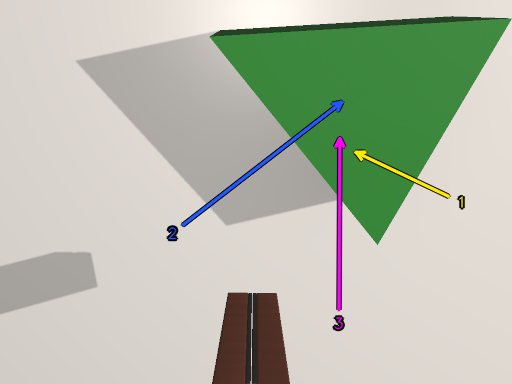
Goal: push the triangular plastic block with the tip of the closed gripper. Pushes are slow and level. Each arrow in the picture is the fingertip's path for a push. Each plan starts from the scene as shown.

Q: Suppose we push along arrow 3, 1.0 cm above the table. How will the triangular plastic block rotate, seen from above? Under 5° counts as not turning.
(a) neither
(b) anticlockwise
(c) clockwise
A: b

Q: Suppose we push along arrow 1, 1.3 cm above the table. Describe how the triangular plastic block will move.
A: It slides, and turns clockwise by about 20° (seen from above).
